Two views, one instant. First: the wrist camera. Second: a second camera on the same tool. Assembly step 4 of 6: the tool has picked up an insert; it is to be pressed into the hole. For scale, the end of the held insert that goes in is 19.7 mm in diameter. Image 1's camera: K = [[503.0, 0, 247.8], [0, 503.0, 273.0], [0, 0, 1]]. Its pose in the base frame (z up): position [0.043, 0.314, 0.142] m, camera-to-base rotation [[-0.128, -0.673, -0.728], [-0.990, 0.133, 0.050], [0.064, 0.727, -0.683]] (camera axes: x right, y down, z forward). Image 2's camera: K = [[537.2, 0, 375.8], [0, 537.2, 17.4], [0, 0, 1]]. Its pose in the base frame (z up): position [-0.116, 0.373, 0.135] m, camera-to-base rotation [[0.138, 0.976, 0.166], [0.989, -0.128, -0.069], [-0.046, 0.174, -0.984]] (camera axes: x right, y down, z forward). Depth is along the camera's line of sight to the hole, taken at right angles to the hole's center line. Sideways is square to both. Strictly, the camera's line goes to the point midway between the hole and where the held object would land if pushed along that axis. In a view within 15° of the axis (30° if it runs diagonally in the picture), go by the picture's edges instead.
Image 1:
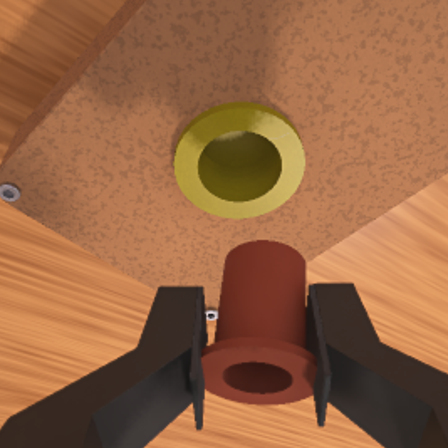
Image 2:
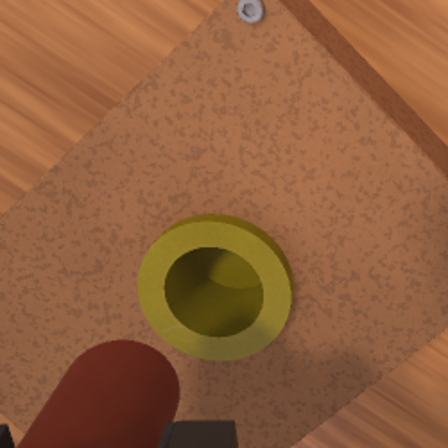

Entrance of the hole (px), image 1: [240, 168]
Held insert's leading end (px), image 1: [265, 267]
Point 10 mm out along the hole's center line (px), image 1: [242, 190]
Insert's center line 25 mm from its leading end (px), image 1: [258, 360]
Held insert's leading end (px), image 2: [120, 394]
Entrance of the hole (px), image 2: [213, 292]
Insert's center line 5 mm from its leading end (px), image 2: [108, 418]
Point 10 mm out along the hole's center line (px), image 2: [197, 324]
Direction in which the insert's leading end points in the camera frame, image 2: [-0.09, -0.07, 0.99]
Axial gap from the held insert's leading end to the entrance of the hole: 33.0 mm
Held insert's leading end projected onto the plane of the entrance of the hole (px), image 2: [194, 271]
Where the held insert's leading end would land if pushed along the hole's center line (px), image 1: [255, 184]

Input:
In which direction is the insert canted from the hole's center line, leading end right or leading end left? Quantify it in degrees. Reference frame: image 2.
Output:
Left, 4°

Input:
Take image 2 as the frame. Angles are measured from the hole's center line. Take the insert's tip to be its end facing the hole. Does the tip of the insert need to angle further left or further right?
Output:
Further right

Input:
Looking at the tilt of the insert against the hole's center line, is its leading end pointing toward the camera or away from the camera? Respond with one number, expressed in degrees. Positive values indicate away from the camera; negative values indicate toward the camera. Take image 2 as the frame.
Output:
9

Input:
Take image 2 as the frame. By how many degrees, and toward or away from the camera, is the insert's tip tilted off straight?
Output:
9 degrees, away from the camera.

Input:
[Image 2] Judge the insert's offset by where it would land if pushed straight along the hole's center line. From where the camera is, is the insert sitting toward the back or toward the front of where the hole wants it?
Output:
front

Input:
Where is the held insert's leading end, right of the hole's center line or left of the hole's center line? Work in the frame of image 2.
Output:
Left

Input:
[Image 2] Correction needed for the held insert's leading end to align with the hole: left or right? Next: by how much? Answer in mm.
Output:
Right, 6.4 mm

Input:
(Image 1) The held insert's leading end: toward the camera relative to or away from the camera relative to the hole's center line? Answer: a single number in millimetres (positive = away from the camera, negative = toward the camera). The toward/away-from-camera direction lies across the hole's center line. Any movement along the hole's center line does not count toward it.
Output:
5.8

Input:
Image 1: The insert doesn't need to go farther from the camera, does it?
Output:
No, it doesn't.
